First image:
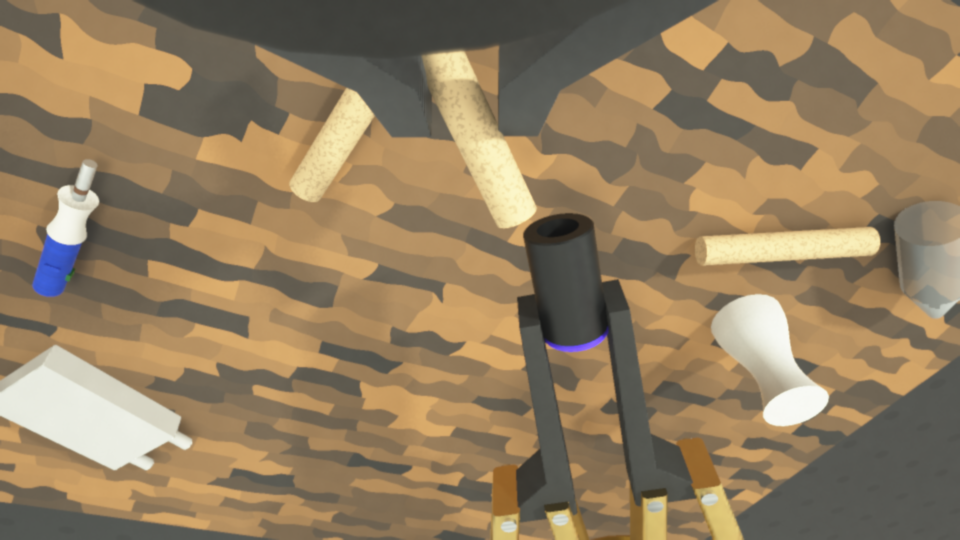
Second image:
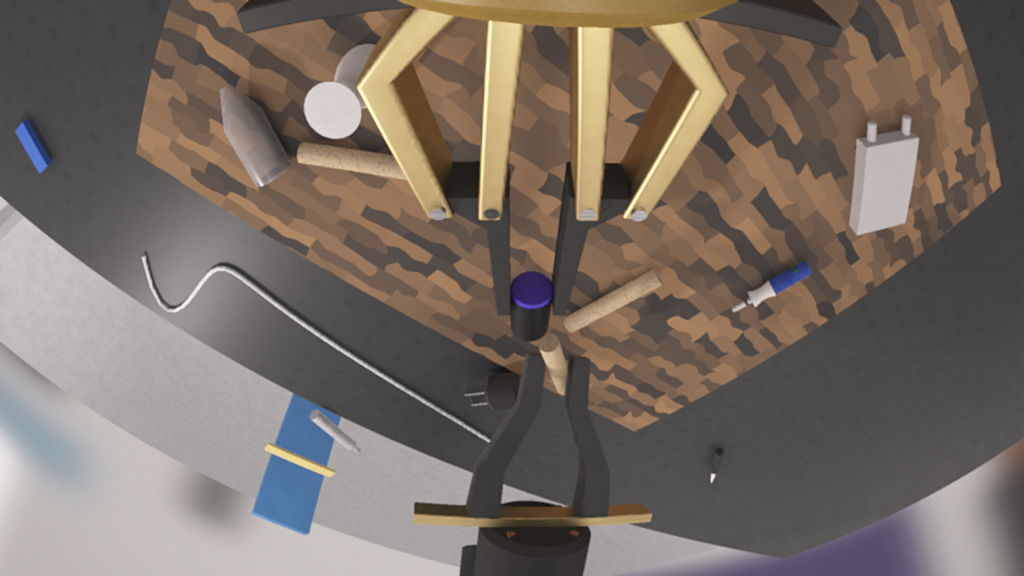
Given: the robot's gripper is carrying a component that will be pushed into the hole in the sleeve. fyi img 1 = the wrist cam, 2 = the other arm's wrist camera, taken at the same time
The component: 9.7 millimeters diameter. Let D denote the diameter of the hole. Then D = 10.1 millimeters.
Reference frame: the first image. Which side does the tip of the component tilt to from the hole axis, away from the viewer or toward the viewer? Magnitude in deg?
0°

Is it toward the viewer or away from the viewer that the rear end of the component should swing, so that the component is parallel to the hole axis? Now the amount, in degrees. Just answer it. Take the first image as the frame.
0°

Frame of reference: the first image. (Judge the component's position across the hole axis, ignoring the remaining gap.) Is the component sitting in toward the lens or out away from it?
in

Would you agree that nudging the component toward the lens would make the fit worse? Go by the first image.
Yes

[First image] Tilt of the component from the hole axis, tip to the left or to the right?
Right

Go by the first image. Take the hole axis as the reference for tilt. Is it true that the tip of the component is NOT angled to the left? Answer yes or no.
yes
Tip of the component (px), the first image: [516, 216]
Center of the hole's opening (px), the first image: [557, 227]
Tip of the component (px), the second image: [548, 342]
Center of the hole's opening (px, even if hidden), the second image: [529, 324]
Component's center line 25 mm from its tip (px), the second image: [556, 363]
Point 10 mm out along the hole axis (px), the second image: [528, 334]
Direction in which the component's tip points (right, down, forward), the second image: [-0.23, -0.53, -0.82]
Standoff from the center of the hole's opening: 7.1 mm
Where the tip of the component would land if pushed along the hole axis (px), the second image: [549, 335]
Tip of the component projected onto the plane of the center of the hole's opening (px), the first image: [522, 244]
